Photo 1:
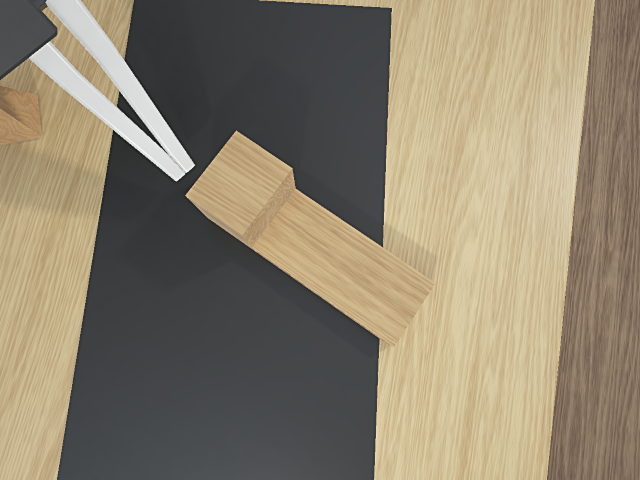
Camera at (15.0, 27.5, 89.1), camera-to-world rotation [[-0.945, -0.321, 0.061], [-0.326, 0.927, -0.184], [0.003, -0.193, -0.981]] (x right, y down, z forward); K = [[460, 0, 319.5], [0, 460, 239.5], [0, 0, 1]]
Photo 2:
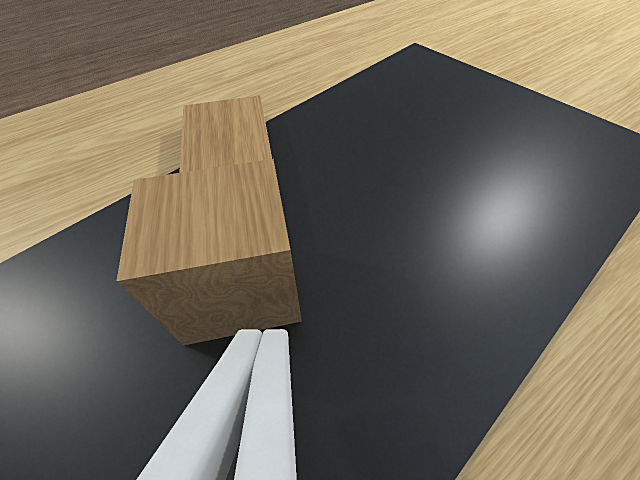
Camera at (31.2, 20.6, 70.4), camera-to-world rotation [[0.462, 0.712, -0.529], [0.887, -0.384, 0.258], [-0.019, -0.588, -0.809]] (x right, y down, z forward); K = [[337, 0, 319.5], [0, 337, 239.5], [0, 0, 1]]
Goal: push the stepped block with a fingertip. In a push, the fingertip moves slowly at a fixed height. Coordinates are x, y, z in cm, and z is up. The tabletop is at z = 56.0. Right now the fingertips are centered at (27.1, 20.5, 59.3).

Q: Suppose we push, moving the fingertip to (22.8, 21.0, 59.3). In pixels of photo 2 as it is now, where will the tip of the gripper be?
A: (234, 248)

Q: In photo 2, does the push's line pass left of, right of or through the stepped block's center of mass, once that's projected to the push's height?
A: Through it

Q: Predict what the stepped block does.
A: It slides along with almost no turn.
